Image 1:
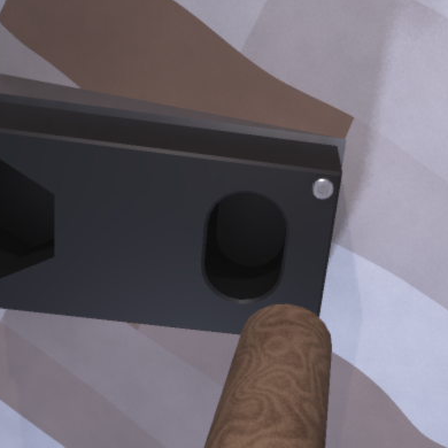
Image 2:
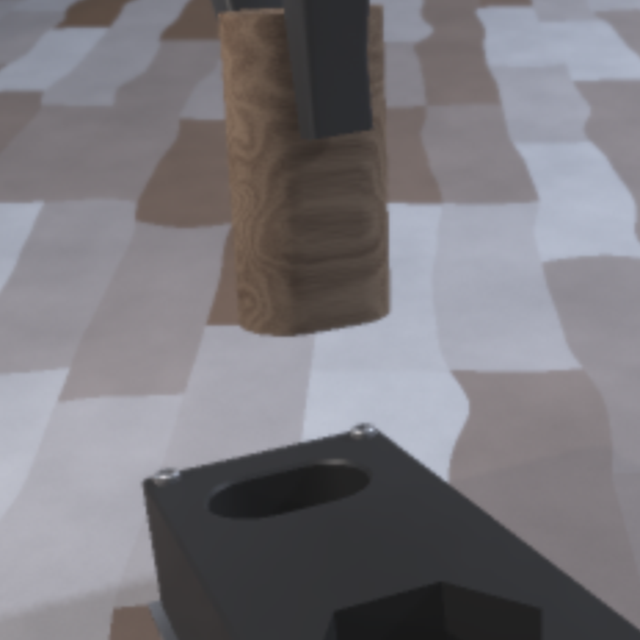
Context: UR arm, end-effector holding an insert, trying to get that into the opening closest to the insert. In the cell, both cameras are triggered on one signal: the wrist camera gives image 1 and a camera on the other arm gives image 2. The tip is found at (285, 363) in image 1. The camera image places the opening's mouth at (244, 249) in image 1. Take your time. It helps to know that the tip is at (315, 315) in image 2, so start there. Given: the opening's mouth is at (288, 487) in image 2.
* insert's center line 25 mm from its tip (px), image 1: (272, 432)
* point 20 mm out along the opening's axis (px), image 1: (237, 278)
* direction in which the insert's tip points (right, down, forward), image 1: [0.06, -0.34, 0.94]
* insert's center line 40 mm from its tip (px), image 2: (308, 149)
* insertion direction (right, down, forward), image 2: [0.11, 0.96, 0.25]
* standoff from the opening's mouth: 35 mm
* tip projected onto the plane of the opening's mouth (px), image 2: (331, 450)
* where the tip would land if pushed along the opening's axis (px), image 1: (289, 299)
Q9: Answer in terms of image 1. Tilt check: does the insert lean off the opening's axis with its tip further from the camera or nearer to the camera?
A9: nearer
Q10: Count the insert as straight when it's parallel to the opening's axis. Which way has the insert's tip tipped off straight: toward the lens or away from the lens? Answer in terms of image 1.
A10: Toward the lens, by 2.9°.
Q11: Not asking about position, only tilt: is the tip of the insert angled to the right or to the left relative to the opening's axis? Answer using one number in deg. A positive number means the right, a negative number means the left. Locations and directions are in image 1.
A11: 4.3
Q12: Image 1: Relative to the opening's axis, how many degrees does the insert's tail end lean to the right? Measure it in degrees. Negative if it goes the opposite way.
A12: -4.3
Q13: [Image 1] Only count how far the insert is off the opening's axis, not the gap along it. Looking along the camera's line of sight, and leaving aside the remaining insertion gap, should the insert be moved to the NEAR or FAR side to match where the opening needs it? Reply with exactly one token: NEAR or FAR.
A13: NEAR
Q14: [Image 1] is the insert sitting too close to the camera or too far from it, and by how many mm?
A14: too far from the camera, 16 mm
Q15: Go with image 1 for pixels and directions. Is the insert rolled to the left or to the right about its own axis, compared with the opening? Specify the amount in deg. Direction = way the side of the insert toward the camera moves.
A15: left, 5.0°
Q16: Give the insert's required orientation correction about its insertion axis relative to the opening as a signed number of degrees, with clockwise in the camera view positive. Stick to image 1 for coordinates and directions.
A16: 5.0°
